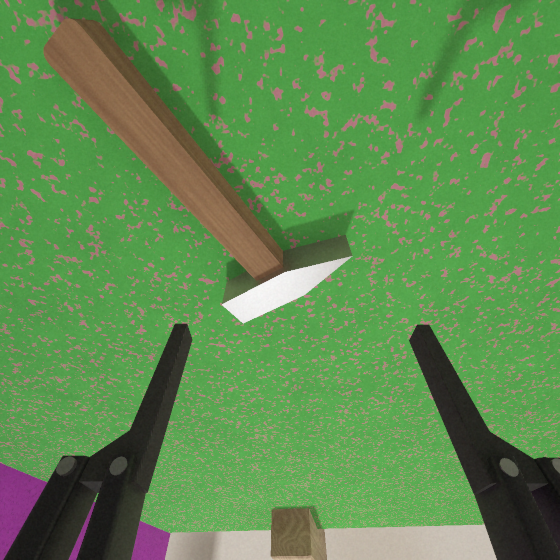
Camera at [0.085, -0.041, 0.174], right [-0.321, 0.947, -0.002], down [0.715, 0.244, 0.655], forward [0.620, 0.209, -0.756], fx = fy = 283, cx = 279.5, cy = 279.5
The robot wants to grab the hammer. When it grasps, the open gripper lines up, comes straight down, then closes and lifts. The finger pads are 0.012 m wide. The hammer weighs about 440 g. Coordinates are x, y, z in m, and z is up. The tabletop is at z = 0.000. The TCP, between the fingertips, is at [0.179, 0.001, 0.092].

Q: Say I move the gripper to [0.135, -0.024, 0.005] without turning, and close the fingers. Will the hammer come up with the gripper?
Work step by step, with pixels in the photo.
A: Open fingertips: [190, 156] and [367, 157]
Their height above the table: 0.005 m
Way in: a finger hits the hammer at [176, 175].
Answer: No.

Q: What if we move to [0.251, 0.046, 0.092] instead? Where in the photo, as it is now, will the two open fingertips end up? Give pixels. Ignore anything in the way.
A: [246, 413] and [403, 414]

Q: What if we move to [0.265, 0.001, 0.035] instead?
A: [193, 340] and [320, 341]

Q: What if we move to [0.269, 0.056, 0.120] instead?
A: [250, 474] and [413, 475]

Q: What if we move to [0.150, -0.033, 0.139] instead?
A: [14, 386] and [435, 387]
